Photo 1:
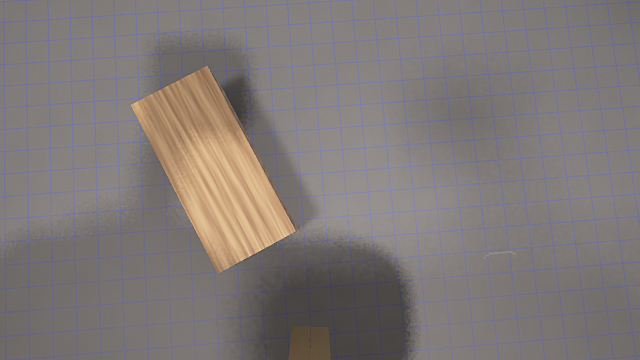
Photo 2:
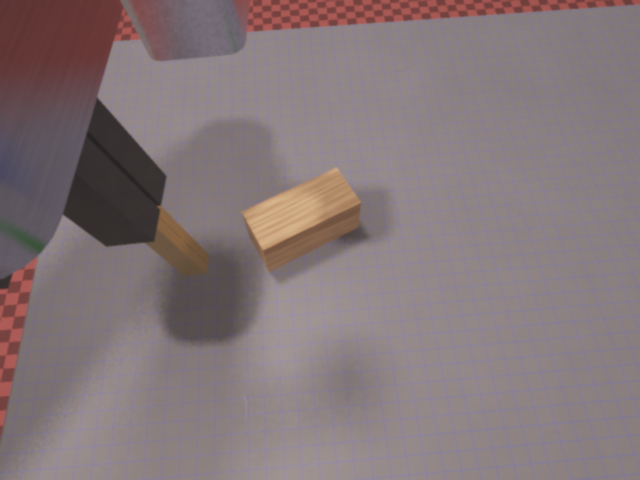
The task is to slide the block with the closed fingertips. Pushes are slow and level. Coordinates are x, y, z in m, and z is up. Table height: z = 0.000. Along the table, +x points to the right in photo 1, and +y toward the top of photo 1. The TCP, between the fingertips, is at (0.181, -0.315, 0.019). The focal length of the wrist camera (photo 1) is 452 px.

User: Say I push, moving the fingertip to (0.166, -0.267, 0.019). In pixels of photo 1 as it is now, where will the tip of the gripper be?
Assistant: (267, 199)

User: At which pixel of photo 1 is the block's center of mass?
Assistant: (221, 172)

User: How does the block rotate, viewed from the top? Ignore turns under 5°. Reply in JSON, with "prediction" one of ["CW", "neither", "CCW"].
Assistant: {"prediction": "CCW"}

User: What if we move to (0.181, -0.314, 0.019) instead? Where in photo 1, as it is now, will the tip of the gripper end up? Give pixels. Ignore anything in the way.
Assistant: (309, 342)
